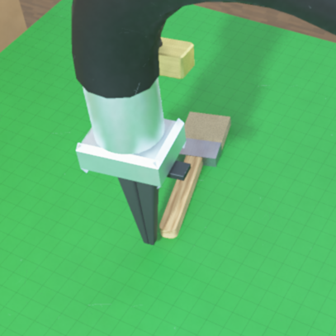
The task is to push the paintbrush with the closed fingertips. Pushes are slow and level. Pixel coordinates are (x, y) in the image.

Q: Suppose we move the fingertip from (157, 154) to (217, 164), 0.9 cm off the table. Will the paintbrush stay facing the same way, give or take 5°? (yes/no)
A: no
